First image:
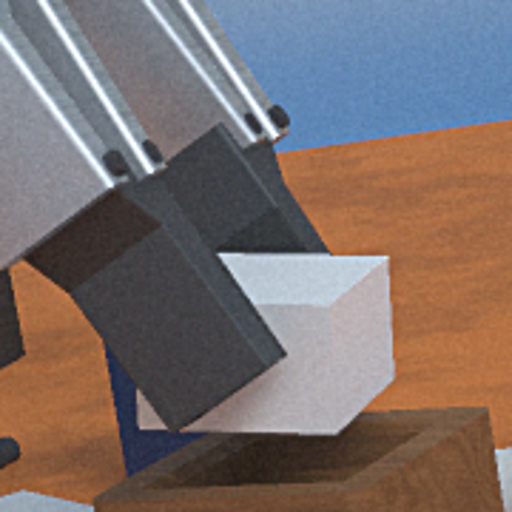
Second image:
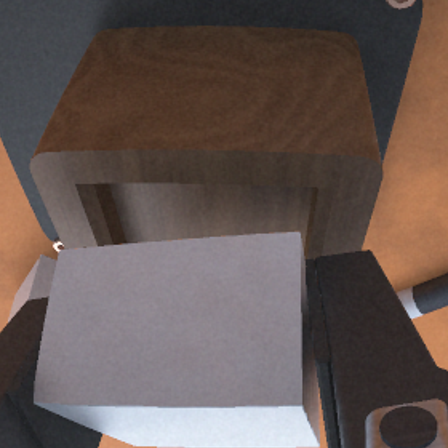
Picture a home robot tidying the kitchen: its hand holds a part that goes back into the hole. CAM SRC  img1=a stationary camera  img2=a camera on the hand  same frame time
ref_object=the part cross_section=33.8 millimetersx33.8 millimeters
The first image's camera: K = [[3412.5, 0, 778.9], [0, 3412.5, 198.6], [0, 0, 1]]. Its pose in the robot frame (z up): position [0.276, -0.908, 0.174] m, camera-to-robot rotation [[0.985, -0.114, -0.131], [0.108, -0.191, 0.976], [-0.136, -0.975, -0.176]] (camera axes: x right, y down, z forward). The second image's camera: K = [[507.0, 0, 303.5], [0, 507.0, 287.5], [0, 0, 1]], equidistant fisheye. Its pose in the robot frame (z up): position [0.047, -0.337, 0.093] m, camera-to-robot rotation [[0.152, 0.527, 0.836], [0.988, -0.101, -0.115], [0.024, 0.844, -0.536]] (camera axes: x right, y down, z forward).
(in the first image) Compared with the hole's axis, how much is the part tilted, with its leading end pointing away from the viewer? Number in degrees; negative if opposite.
3.3
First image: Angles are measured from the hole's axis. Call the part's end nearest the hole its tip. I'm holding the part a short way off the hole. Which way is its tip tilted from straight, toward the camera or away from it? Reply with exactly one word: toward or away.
away
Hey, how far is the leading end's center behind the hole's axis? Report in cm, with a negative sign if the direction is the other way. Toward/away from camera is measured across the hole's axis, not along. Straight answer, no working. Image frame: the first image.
0.17
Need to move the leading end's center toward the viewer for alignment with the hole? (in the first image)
Yes
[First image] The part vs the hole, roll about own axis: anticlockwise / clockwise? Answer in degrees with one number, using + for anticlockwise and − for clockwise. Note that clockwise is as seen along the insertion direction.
10.1
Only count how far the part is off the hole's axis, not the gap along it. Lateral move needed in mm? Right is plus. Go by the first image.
2.8 mm
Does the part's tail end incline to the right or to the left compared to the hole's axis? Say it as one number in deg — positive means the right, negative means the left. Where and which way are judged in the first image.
5.9
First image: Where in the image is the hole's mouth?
(294, 452)
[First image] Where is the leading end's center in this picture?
(269, 404)
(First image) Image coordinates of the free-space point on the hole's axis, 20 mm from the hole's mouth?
(275, 338)
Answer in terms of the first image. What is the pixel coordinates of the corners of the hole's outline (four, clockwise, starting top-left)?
(154, 486), (254, 429), (430, 420), (338, 478)
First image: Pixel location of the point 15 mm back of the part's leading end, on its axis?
(264, 317)
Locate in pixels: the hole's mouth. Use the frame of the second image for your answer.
(208, 261)
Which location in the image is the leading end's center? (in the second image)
(203, 294)
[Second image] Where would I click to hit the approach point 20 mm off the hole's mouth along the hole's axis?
(199, 368)
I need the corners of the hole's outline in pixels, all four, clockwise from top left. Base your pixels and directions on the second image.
(90, 192), (319, 197), (300, 313), (132, 308)
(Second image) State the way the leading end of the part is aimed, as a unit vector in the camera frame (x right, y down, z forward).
[-0.02, -0.90, 0.43]
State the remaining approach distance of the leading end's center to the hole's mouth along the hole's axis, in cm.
0.87 cm
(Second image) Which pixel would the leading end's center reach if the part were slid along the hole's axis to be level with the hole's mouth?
(208, 250)
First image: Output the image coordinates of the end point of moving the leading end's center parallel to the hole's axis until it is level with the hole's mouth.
(277, 453)
